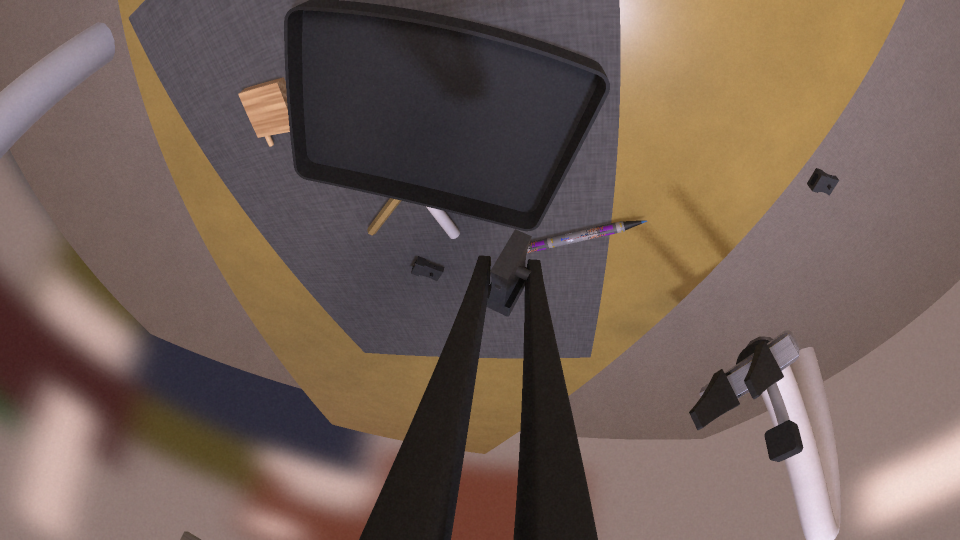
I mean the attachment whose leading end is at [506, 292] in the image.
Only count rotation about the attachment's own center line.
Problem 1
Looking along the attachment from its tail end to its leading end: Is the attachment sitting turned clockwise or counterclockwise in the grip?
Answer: Clockwise
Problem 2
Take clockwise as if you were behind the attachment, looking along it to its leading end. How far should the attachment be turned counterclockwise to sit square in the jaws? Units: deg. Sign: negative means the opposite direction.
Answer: 22
